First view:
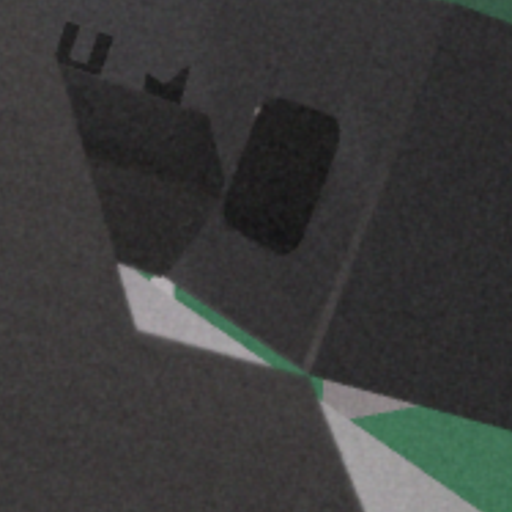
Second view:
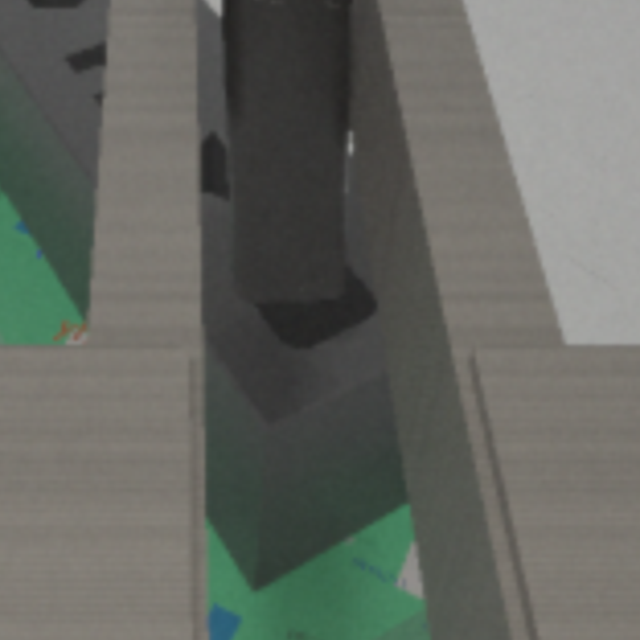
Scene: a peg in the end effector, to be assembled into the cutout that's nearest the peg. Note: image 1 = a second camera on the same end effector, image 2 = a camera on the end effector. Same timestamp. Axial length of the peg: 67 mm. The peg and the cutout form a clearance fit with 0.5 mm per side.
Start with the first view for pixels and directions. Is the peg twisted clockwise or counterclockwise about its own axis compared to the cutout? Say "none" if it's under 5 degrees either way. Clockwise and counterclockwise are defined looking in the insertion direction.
clockwise
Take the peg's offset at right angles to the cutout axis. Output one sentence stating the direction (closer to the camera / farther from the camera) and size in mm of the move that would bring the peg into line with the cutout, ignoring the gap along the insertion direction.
Move it 1 mm farther from the camera.
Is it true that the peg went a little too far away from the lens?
No
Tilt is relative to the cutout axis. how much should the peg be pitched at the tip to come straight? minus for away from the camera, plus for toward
-8.0°
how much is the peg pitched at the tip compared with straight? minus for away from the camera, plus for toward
+8.0°
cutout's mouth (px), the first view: [276, 172]
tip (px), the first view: [181, 194]
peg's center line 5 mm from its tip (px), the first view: [136, 179]
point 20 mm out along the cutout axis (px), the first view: [109, 120]
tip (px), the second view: [286, 262]
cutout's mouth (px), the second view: [308, 291]
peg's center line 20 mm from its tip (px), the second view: [285, 136]
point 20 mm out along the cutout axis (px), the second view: [319, 188]
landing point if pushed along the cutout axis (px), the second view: [282, 312]
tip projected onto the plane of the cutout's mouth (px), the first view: [266, 220]
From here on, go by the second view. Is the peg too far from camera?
No
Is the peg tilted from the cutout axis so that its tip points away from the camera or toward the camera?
toward
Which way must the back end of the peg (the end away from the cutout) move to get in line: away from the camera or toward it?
Toward it
